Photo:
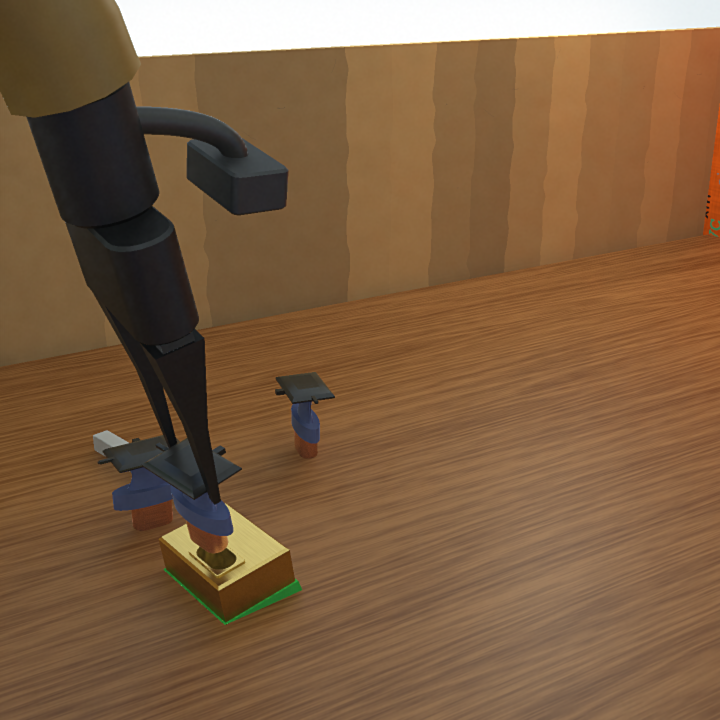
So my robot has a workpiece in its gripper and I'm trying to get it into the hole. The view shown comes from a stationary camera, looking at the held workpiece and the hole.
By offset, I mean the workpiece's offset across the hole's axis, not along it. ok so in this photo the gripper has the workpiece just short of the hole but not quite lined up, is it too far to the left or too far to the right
too far to the left

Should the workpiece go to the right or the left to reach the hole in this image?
The right

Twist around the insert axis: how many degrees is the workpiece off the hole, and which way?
5°, counterclockwise

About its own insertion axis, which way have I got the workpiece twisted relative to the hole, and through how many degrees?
Counterclockwise, through 5 degrees.

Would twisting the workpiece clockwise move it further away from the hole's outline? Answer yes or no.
No

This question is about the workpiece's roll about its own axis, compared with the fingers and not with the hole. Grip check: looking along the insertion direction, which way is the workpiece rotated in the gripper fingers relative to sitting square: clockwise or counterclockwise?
Counterclockwise

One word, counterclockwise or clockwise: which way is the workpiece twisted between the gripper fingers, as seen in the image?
counterclockwise

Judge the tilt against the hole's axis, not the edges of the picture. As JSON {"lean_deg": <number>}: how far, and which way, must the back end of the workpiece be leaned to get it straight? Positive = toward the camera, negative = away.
{"lean_deg": -4}

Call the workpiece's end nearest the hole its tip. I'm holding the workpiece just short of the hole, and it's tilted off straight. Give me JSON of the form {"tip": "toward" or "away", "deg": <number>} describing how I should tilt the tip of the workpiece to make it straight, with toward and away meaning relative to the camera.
{"tip": "toward", "deg": 4}

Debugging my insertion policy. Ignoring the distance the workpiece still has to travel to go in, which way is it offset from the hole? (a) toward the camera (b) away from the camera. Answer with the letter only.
a

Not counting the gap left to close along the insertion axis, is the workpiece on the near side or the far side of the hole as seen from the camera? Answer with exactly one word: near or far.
near
